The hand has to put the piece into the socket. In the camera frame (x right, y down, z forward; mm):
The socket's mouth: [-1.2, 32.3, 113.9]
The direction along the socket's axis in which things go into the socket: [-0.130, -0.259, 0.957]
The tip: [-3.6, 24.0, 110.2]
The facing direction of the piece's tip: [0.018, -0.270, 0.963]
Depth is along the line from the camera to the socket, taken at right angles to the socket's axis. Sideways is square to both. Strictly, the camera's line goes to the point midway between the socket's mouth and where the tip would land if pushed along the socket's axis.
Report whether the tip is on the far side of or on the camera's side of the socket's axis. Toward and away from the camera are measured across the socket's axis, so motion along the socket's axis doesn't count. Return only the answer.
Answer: camera's side

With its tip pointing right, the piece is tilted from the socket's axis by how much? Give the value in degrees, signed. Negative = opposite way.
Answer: 8

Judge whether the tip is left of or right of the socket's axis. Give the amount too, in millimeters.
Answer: left, 0.9 mm
